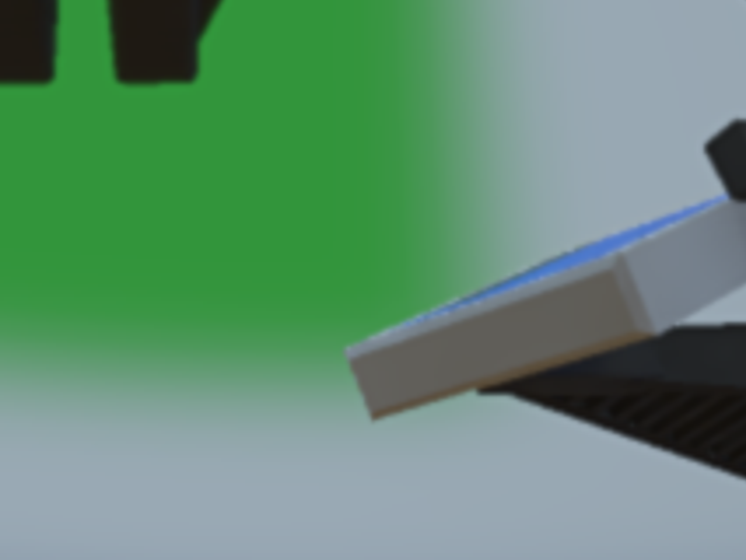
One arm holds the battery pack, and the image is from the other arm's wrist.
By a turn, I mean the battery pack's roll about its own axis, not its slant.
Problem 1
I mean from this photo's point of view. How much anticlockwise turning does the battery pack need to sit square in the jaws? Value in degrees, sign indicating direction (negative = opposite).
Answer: 16
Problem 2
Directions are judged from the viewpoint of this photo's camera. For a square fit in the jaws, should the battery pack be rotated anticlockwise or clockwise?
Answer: anticlockwise
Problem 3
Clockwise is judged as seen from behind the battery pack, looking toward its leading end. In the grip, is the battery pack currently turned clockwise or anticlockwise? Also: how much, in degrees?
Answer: anticlockwise, 16°
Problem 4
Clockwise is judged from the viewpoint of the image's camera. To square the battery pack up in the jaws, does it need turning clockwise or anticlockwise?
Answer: anticlockwise
